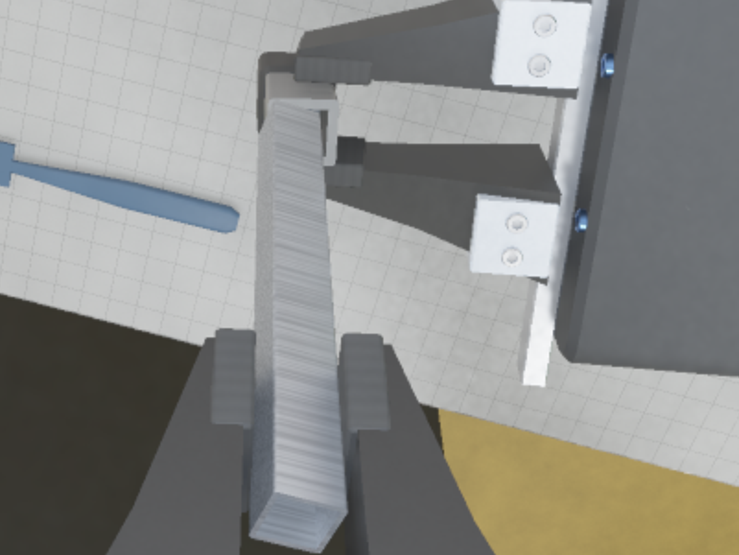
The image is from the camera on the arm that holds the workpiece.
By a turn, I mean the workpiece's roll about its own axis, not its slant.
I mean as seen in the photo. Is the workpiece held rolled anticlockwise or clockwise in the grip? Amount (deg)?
Clockwise, 18°
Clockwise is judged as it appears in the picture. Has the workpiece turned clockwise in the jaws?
Yes
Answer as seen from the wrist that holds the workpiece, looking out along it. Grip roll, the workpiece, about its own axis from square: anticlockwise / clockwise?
Clockwise
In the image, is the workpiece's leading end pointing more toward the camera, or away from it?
Away
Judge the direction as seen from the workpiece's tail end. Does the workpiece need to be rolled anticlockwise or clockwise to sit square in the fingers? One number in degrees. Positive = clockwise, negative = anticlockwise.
-18
